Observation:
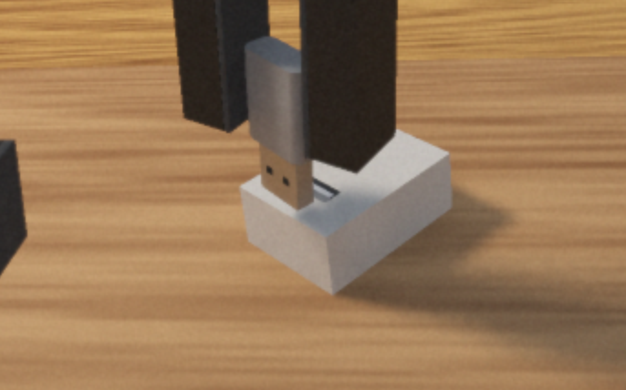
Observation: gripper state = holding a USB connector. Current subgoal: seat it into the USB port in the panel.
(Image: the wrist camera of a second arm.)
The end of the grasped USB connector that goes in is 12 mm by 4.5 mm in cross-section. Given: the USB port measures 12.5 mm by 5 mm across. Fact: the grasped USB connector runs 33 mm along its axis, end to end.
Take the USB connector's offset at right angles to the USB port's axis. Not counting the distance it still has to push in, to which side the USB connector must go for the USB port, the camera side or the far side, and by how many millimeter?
To the far side, 10 mm.
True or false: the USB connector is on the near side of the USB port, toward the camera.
True
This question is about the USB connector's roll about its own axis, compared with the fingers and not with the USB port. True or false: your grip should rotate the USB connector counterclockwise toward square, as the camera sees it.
True
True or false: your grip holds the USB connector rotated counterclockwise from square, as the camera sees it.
False
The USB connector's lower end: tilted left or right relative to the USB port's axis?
Left
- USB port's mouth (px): (313, 186)
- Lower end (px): (287, 194)
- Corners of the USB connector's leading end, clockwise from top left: (260, 186), (278, 178), (314, 203), (297, 212)
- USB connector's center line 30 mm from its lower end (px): (281, 65)
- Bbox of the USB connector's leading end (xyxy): [260, 178, 314, 212]
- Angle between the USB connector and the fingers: 0.0°
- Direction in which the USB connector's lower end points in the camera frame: [0.00, 0.90, 0.44]
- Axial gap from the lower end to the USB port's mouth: 6 mm
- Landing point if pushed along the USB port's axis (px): (290, 217)
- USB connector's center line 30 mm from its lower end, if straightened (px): (270, 66)
